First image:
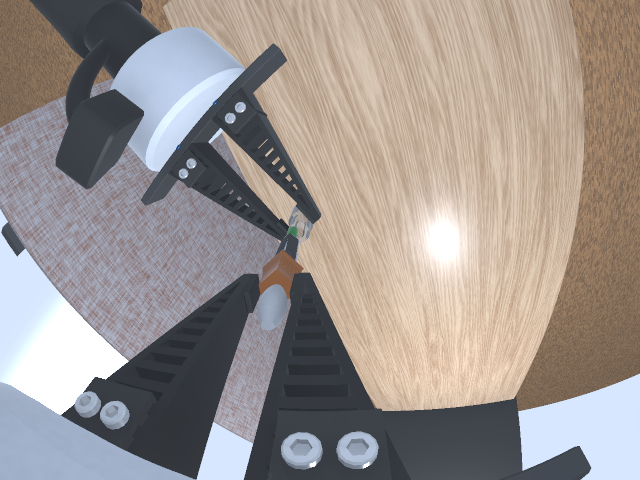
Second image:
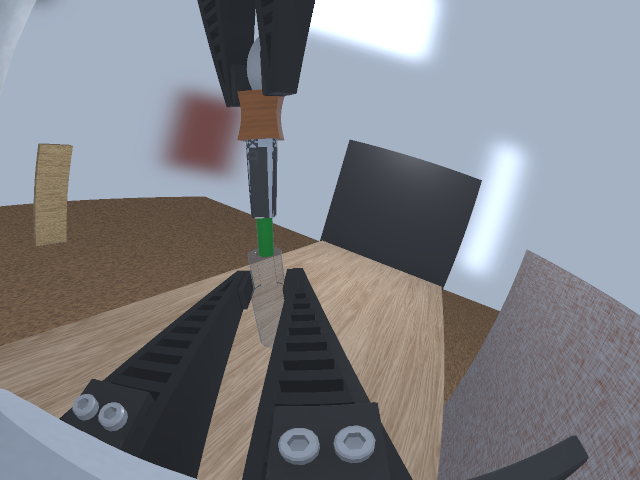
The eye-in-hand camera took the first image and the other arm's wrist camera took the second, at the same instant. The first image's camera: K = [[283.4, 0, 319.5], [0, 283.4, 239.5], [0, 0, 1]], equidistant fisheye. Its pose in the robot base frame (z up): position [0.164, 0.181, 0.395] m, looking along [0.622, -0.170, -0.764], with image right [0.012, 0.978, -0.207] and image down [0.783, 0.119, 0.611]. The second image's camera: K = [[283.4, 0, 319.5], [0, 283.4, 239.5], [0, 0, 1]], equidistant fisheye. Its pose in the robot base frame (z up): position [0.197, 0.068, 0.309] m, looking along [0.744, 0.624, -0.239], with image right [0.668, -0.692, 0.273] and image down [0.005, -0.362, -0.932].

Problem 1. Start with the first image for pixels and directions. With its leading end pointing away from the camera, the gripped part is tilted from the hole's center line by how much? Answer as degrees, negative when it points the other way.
-4
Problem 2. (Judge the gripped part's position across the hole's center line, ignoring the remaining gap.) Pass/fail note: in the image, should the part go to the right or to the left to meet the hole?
To the right
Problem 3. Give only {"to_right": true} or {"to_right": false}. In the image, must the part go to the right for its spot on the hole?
{"to_right": true}
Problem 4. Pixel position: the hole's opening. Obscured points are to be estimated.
(298, 232)
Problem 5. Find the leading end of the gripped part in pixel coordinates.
(293, 230)
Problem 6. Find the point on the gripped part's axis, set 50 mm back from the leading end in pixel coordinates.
(278, 282)
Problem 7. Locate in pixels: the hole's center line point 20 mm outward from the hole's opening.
(295, 247)
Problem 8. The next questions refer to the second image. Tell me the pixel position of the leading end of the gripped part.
(266, 254)
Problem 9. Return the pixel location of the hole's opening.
(264, 252)
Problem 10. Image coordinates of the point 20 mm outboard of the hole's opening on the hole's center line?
(257, 197)
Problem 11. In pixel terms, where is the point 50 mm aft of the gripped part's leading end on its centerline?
(261, 107)
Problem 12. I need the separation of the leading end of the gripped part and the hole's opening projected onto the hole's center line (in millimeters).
0.3 mm
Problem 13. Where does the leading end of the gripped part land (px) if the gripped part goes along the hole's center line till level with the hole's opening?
(266, 255)
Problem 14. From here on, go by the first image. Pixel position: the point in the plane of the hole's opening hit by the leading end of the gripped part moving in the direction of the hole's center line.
(293, 230)
